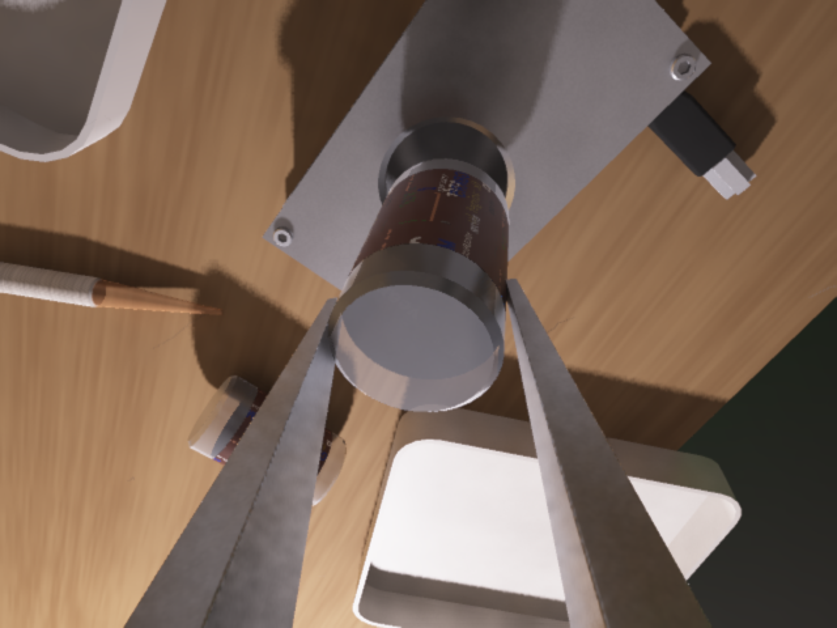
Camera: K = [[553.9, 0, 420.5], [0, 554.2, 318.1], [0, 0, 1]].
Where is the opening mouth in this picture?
[446, 187]

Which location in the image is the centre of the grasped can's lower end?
[446, 217]

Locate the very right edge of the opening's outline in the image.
[508, 189]

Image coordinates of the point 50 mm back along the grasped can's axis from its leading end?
[423, 311]

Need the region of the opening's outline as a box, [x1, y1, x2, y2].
[384, 123, 508, 243]

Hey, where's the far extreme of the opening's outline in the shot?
[444, 243]

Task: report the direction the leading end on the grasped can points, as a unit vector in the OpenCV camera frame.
[0.14, -0.58, 0.80]

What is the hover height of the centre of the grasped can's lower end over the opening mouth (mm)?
13.5 mm

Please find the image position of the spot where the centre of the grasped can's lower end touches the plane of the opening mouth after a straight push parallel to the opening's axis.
[446, 200]

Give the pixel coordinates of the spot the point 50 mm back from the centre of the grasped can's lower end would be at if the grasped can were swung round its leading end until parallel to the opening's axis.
[443, 307]

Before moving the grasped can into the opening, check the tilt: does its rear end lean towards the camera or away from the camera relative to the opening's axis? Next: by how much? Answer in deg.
Away, 2°

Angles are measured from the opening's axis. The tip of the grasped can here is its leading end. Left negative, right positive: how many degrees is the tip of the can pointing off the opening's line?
5°

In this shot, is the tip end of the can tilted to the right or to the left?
It's tilted to the right.

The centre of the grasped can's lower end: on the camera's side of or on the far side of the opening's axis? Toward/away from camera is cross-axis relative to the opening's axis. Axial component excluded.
Far side

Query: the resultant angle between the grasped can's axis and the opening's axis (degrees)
6°
